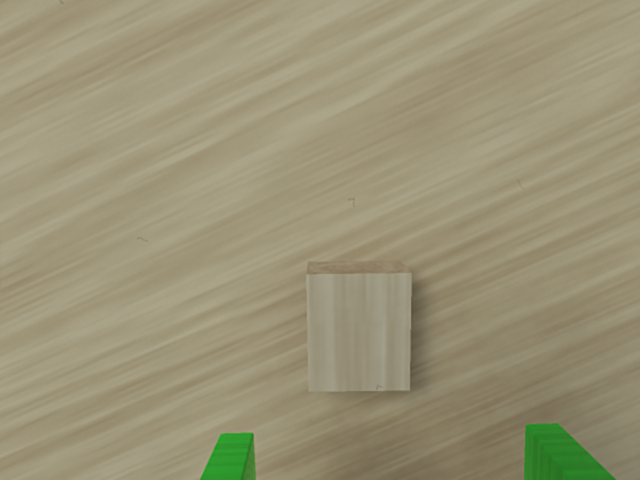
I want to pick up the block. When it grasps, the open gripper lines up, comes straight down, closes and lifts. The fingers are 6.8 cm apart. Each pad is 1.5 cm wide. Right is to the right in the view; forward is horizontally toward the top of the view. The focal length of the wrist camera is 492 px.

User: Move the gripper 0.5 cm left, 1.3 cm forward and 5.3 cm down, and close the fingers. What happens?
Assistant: It's held firmly, and lifts cleanly.
